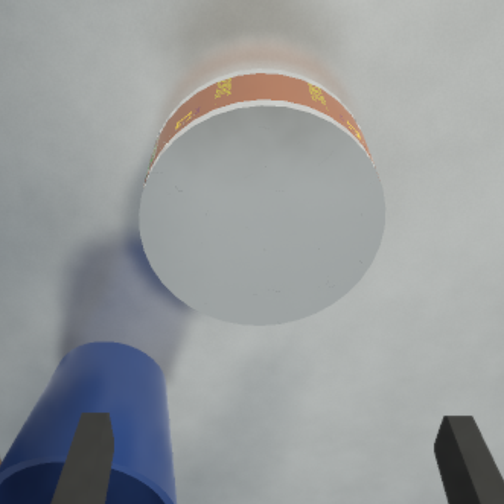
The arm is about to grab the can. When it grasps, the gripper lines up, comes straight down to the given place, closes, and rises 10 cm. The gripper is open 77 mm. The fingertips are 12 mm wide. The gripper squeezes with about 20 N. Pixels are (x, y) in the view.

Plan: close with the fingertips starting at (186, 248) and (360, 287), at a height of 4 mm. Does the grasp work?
No.
